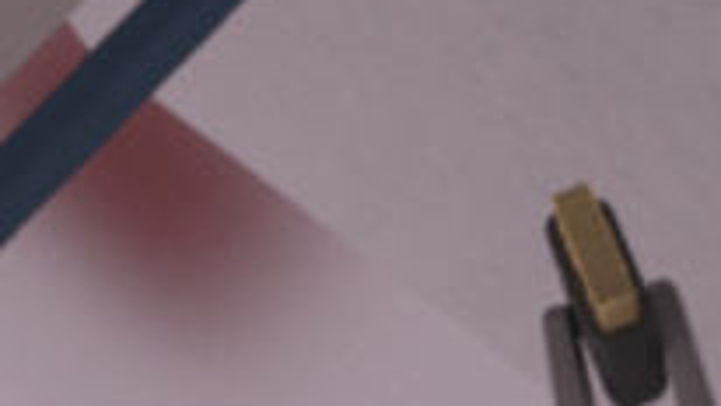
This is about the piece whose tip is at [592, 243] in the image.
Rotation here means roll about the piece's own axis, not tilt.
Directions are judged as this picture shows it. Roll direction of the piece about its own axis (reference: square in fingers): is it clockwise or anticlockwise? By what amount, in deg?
Anticlockwise, 11 degrees
